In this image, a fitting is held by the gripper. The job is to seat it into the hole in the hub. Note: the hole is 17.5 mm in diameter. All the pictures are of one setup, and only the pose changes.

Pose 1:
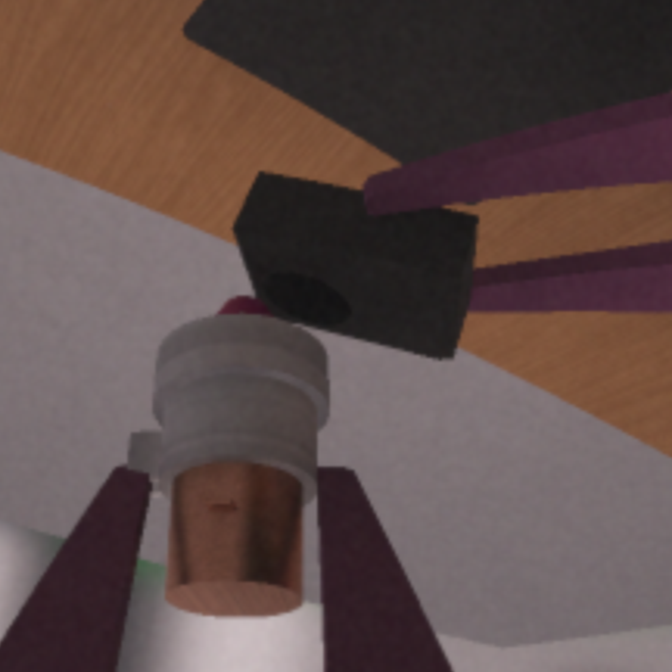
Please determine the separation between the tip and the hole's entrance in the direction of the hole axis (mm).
6.1 mm

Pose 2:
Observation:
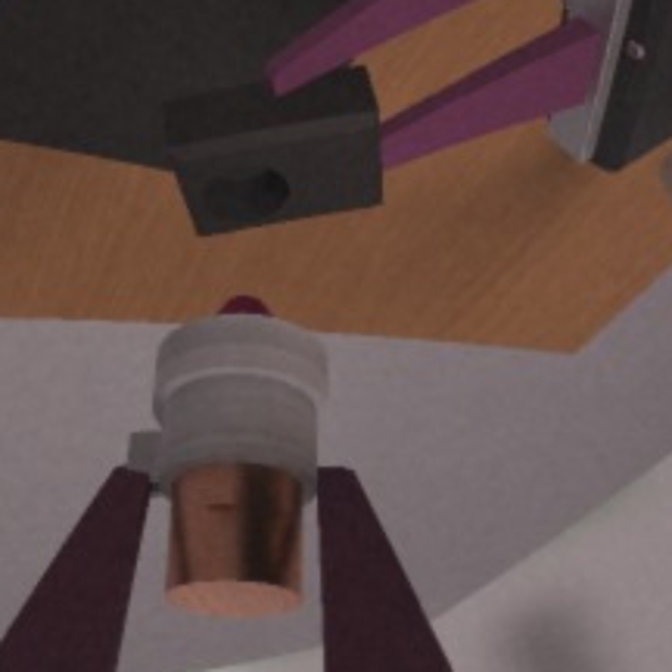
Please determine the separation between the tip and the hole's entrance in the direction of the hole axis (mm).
27.2 mm

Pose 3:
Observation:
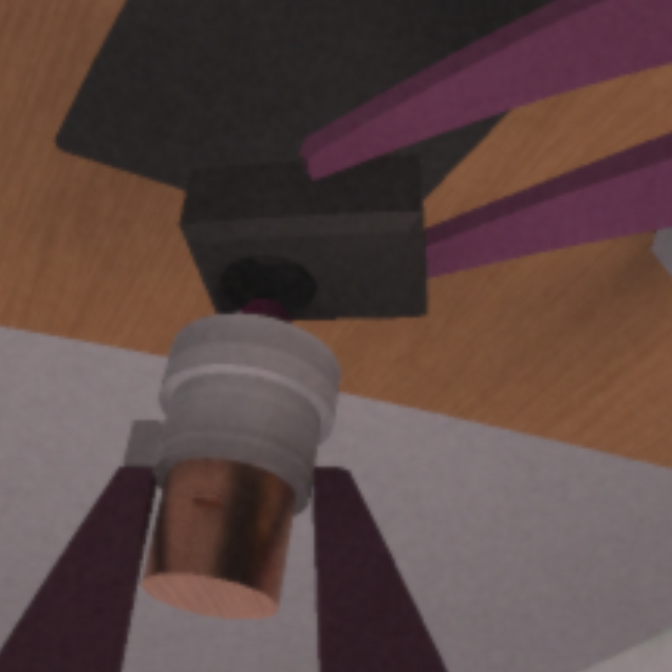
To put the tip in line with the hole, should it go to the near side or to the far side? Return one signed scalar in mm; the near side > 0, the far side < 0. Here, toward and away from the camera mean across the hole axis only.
5.6
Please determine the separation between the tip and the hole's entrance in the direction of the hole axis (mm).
1.7 mm

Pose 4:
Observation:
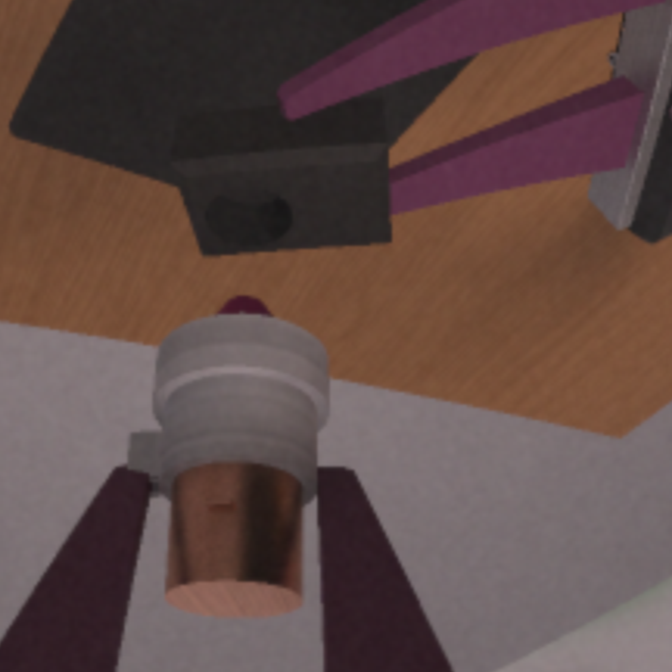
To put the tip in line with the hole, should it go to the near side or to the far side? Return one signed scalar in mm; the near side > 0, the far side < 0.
0.0
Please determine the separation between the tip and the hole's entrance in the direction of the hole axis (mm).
22.6 mm

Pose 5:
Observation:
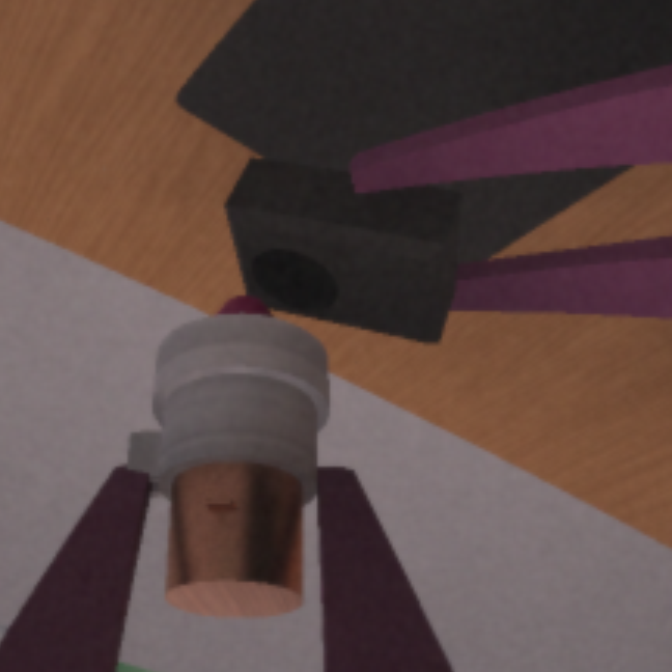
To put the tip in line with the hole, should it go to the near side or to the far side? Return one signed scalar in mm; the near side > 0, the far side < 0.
-0.2
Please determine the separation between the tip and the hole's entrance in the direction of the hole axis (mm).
10.4 mm
